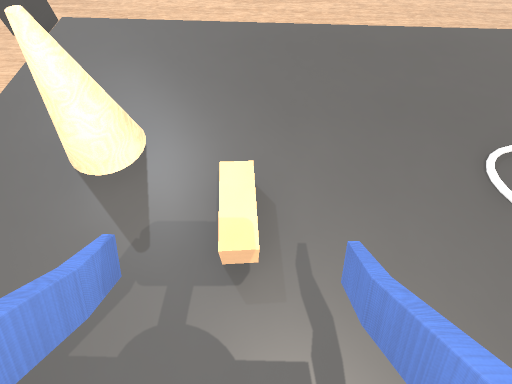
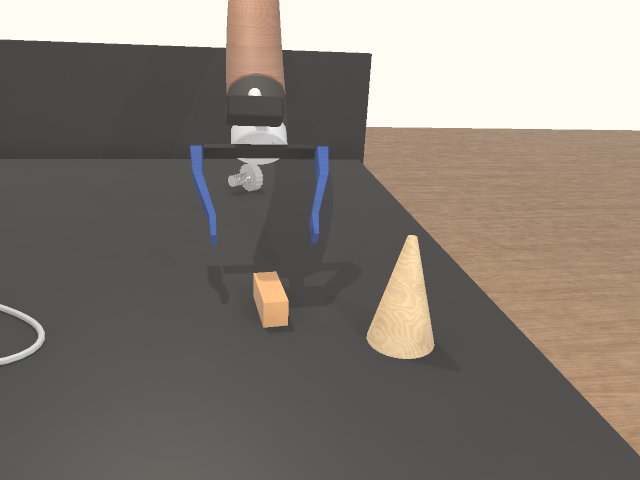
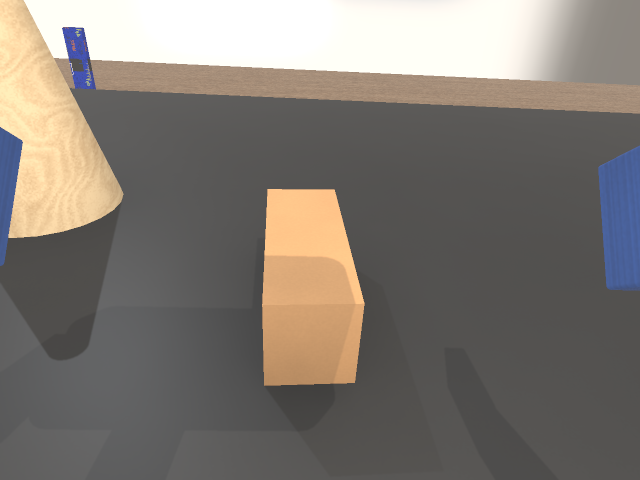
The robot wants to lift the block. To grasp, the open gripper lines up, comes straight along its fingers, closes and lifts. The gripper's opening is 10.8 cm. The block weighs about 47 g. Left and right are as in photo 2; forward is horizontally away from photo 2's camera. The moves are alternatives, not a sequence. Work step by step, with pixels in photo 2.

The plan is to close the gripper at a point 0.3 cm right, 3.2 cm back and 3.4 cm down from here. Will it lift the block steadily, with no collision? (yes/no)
Open fingertips: [215, 280] and [314, 277]
Their height above the table: 2.9 cm
Way in: clear.
The fingers overlap it by 1.3 cm from their tips.
Width at the pads: 2.6 cm
Once gripped, the pads press on it head-on.
Weight: about 47 g
Center of mass: [270, 298]
The pads can hold that.
Answer: yes

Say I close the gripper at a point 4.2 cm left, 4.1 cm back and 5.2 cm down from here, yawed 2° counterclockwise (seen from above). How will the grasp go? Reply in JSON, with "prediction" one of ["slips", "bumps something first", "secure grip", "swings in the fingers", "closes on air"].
Open fingertips: [171, 298] and [272, 293]
Their height above the table: 1.0 cm
Way in: a finger hits the block at [275, 271].
Answer: {"prediction": "bumps something first"}

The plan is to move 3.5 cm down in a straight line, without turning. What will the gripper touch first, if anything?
Path of the gripper's tip: [265, 239] to [264, 267]
Height above the table: 6.2 cm to 2.7 cm
Nothing is in the way.
Answer: Nothing

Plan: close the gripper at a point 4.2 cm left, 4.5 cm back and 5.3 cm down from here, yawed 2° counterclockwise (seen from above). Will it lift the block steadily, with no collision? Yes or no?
Open fingertips: [171, 301] and [271, 295]
Their height above the table: 0.9 cm
Way in: a finger hits the block at [275, 271].
Answer: No

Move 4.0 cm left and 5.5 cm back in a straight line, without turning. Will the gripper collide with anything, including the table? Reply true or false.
Path of the gripper's tip: [265, 239] to [222, 257]
Height above the table: 6.2 cm to 6.2 cm
Nothing is in the way.
Answer: false
